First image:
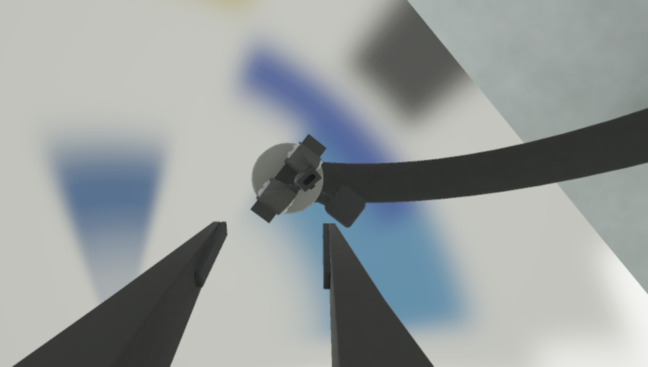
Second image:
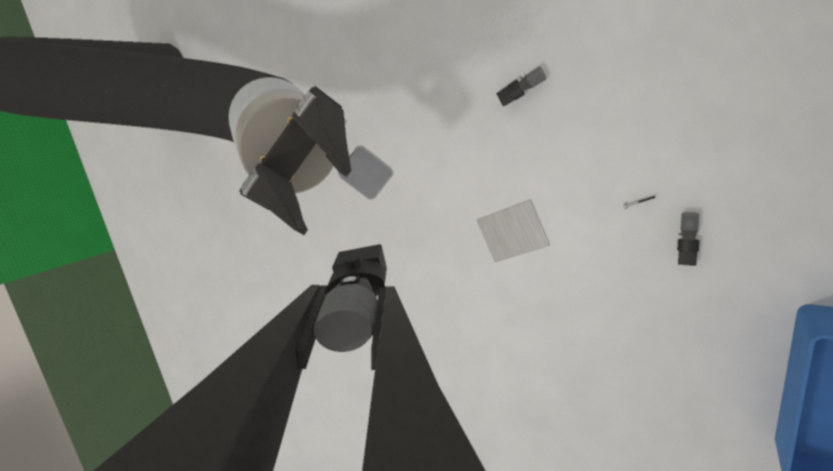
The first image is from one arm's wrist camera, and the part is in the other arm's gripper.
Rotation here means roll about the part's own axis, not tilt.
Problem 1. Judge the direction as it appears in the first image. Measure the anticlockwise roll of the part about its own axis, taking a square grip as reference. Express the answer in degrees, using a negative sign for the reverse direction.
-13
